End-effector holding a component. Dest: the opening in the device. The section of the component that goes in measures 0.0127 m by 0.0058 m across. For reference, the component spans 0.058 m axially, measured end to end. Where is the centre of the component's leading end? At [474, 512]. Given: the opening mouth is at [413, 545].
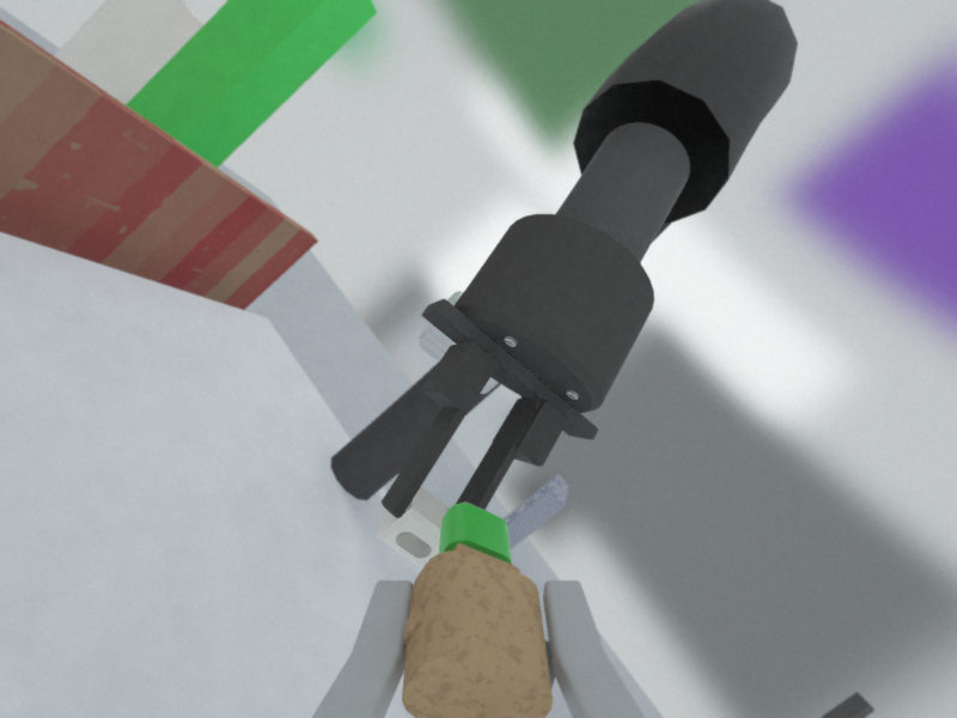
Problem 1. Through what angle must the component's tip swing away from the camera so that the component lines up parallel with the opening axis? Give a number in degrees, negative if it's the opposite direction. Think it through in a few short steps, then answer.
If it were straight, the component would be seen about 42° from end-on
It's seen about 40° from end-on
Its rear end leans 42 - 40 = 2° nearer to the camera, so its tip points further from the camera
So: -2

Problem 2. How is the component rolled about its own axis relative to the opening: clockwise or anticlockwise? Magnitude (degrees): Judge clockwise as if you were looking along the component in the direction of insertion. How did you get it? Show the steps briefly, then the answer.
Across its tip, its midline runs from [457, 505] to [490, 519]
Matched to the opening, that would run from [461, 502] to [486, 523]
So it's rolled about 17° anticlockwise
So: anticlockwise, 17 degrees

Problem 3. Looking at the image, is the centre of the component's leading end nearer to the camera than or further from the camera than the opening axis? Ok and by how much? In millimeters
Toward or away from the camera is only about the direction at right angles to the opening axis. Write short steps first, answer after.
Tip at [474, 512], opening at [413, 545]
Gap along the axis ≈ 5.5 mm
Pushed straight in, it lands at [473, 501]
Its miss has a component of 44.3 px nearer to the camera
Scale that way ≈ 2.26 px/mm
Offset = 44.3 / 2.26 = 19.6 mm
So: nearer, 19.6 mm

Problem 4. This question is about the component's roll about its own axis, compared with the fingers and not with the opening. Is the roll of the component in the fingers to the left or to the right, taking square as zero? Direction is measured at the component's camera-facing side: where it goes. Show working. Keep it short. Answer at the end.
Across its tip, its midline runs from [457, 505] to [490, 519]
Square in the fingers, that would run from [455, 513] to [492, 512]
So it's rolled about 29° to the right
So: right

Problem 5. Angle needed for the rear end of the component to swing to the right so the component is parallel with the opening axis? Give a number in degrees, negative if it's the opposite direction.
2

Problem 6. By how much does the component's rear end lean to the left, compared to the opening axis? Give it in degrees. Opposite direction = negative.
2

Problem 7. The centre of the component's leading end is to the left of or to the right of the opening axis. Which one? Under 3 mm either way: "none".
right

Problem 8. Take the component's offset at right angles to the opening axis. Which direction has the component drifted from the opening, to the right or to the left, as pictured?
It has drifted to the right.

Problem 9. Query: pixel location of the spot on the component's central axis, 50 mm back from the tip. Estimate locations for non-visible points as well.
[477, 663]

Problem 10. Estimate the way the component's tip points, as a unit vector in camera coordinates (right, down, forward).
[-0.02, -0.37, 0.93]

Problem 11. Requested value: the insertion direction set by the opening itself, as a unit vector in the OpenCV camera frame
[-0.05, -0.39, 0.92]

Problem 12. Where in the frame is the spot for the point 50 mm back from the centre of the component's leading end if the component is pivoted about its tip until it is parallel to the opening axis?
[482, 667]

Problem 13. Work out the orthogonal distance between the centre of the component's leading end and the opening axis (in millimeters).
28.1 mm
